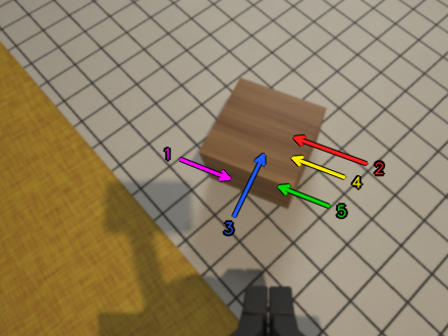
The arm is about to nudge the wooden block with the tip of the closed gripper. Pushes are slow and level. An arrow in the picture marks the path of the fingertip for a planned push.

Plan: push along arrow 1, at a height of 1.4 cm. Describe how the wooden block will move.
It slides, and turns counterclockwise by about 30° (seen from above).
